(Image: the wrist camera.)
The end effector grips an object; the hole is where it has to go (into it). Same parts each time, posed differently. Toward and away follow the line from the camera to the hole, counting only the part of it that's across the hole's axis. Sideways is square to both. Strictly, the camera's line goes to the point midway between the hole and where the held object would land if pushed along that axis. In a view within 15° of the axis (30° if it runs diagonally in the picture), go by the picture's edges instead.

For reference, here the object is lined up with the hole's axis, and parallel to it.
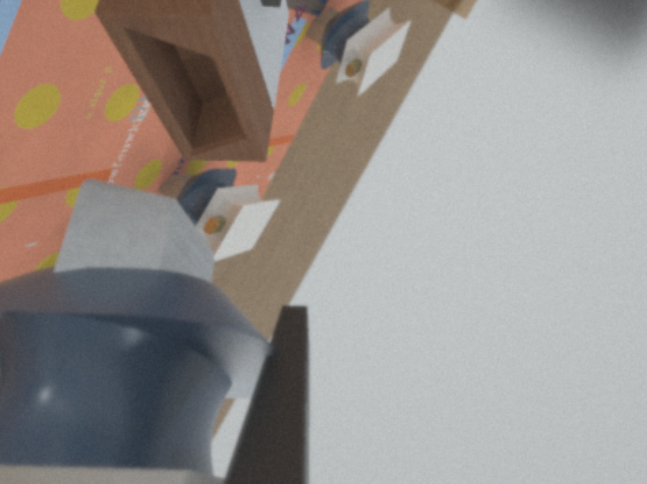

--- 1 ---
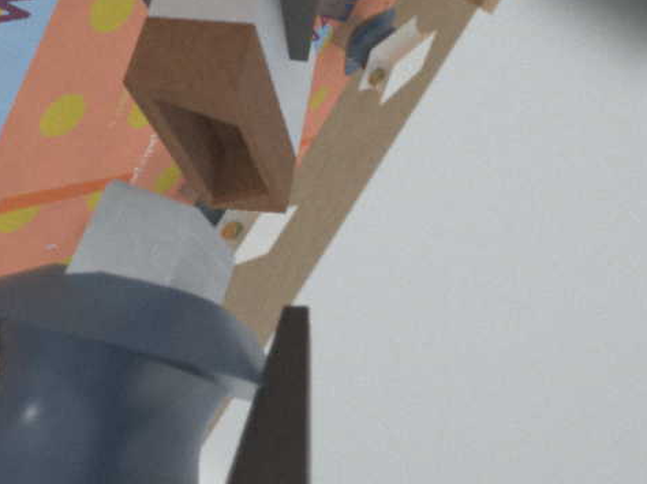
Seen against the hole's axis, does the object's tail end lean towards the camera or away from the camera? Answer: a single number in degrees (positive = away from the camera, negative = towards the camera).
5

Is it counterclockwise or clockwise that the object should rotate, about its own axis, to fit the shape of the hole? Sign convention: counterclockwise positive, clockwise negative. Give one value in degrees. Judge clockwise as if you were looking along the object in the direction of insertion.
0

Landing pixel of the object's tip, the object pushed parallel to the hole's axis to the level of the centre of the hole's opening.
(210, 145)

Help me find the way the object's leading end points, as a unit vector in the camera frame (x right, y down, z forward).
[0.21, -0.87, 0.44]

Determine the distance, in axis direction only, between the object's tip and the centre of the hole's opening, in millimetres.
16.1 mm

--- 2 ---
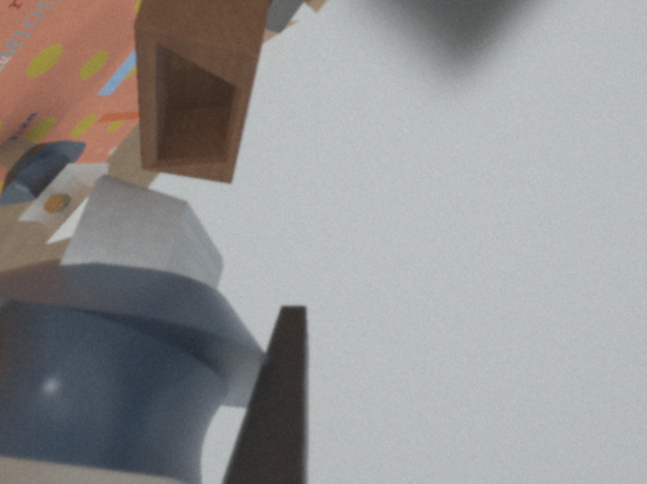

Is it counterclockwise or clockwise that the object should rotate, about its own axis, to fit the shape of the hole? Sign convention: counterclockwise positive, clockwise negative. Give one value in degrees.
-18

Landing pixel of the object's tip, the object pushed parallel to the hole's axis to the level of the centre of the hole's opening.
(198, 132)

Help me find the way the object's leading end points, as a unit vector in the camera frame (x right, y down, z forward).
[0.11, -0.85, 0.52]

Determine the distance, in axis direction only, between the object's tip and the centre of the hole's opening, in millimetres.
19.4 mm

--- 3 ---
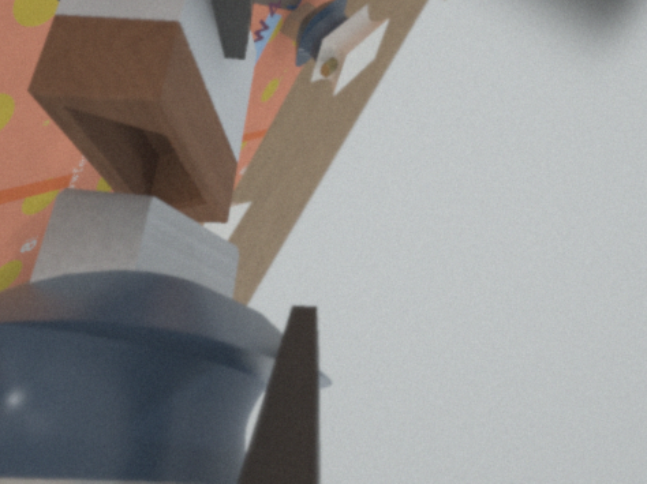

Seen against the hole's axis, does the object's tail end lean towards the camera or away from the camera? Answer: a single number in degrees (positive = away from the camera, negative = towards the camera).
0

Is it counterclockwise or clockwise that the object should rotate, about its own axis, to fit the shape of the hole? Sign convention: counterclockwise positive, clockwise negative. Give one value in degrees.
-22

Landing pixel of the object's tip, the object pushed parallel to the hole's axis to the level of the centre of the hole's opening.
(182, 178)

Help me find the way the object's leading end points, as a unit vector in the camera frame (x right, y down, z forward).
[0.03, -0.89, 0.46]

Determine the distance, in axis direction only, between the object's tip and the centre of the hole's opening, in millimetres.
9.1 mm

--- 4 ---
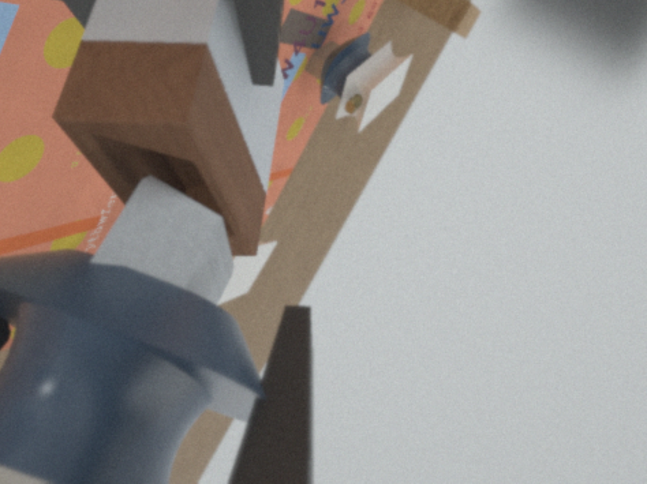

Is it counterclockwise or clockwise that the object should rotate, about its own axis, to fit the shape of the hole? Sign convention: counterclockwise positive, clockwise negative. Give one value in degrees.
9

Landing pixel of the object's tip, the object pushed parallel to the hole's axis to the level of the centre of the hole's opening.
(203, 215)

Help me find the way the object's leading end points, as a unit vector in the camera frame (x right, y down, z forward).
[0.31, -0.81, 0.50]

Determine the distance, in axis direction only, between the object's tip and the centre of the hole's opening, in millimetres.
3.3 mm
